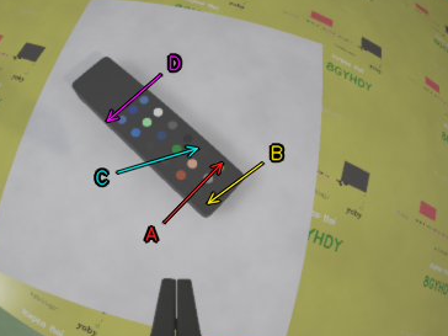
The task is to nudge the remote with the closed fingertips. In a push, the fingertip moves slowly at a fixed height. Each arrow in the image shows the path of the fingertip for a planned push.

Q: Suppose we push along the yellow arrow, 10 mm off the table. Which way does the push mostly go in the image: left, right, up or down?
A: left

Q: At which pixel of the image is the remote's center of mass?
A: [151, 129]

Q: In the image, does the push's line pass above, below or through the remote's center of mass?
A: Below it

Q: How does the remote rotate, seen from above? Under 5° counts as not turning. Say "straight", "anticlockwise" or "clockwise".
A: clockwise
